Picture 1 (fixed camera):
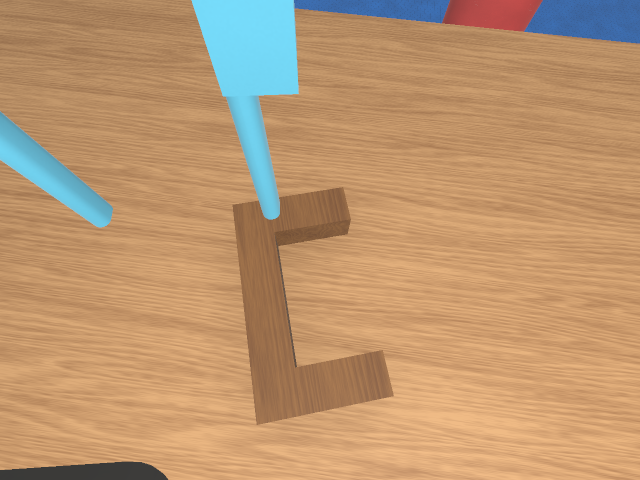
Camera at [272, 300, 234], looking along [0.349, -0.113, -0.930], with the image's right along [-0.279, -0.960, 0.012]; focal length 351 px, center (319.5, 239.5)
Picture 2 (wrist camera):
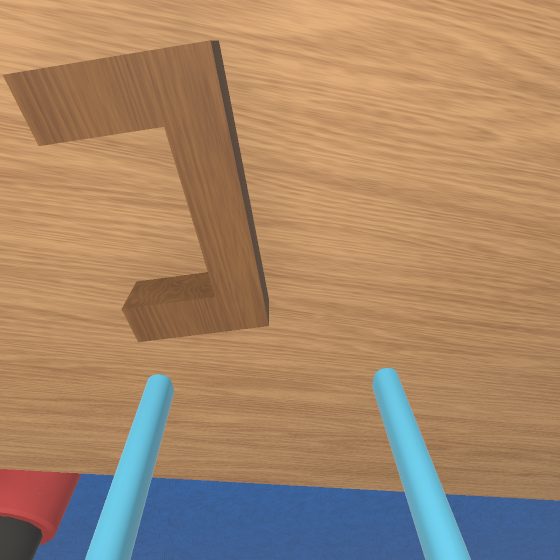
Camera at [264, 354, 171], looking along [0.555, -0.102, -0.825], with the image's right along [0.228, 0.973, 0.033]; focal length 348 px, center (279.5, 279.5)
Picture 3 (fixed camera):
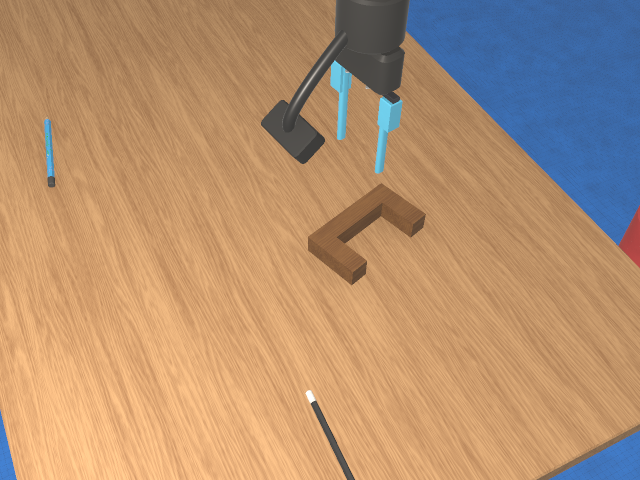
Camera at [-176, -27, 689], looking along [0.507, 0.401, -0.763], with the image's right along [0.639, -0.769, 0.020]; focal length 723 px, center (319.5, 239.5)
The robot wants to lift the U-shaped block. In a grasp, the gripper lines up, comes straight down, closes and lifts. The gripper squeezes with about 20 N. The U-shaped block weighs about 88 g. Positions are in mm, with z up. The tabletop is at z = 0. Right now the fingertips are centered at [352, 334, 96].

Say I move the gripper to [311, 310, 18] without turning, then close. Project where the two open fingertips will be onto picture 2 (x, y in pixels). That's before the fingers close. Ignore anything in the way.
[126, 193] and [269, 190]

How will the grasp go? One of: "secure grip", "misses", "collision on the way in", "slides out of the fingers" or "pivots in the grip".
secure grip

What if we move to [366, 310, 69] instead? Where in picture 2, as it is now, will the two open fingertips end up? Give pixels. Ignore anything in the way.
[147, 361] and [301, 357]

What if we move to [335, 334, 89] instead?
[157, 327] and [361, 322]

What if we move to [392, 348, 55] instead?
[254, 360] and [386, 356]

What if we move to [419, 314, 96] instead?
[191, 489] and [338, 483]
